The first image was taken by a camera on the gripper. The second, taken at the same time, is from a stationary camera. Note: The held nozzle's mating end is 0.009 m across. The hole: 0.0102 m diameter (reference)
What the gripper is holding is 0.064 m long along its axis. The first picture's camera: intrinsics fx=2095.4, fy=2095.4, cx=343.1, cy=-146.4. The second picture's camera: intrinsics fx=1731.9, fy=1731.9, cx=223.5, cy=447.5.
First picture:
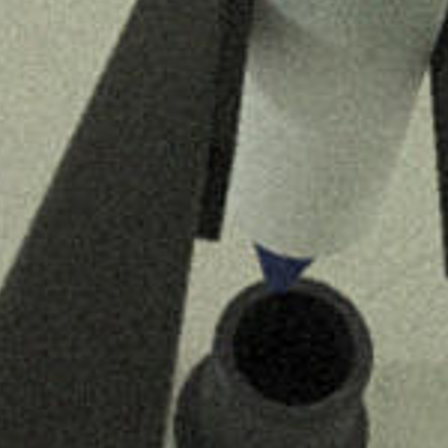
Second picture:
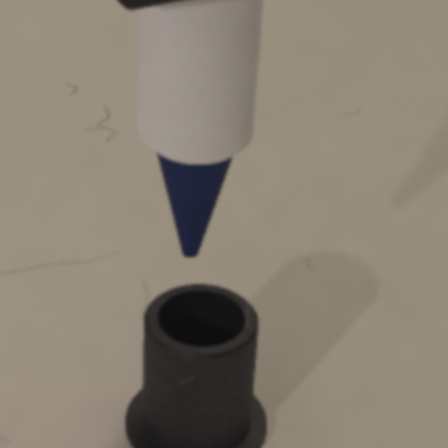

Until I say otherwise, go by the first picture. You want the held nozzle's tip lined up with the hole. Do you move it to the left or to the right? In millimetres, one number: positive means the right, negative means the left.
3
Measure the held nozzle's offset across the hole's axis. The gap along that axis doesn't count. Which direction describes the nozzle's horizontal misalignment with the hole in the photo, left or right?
Left
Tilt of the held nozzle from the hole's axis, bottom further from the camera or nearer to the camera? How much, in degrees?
0 degrees
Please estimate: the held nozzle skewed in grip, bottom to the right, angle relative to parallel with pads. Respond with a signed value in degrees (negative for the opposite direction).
0
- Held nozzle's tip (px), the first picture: (276, 282)
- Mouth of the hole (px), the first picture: (293, 347)
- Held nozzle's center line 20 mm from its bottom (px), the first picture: (308, 157)
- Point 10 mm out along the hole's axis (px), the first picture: (309, 293)
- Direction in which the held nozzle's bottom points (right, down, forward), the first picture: [-0.14, 0.60, 0.79]
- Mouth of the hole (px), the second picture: (201, 318)
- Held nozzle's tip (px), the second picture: (190, 252)
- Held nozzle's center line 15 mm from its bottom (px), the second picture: (195, 139)
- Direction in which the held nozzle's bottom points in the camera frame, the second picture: [-0.05, 0.71, 0.70]
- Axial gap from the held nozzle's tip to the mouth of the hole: 11 mm
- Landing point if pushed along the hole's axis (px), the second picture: (186, 329)
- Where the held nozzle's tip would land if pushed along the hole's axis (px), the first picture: (261, 342)
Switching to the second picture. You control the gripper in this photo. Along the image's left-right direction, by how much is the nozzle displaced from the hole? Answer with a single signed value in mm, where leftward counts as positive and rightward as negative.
+2 mm
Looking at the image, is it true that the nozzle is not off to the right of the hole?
Yes
